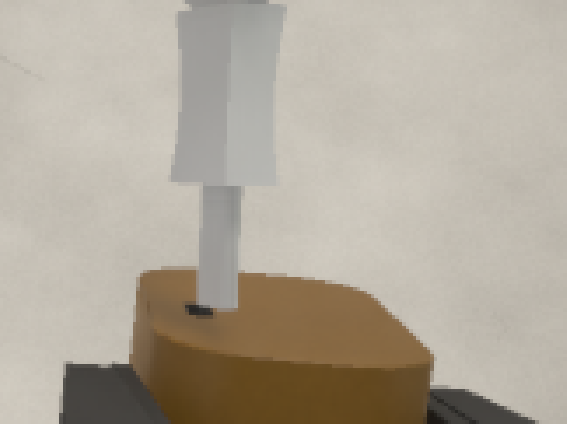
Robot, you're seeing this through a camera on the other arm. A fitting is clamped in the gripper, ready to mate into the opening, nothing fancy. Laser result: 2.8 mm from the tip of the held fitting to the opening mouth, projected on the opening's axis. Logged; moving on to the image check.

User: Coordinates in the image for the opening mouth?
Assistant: (199, 310)
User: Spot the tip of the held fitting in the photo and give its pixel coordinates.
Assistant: (216, 307)
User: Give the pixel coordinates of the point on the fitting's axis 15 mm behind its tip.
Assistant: (224, 140)
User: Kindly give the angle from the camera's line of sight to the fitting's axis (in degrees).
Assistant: 84
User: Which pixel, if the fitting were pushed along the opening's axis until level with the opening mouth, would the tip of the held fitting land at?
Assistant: (213, 336)
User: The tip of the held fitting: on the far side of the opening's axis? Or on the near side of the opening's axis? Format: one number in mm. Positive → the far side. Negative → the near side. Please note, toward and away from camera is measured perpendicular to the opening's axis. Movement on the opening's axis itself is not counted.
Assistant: -11
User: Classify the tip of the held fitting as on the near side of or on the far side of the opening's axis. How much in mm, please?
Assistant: 11 mm to the near side
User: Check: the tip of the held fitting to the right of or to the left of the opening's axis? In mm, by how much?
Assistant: 2 mm right
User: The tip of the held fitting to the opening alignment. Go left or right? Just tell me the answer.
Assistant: left
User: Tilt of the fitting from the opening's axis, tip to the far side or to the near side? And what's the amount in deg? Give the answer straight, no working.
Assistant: 6 deg to the near side
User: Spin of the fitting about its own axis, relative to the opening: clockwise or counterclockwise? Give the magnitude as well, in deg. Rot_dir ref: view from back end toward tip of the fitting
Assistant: 23 deg counterclockwise
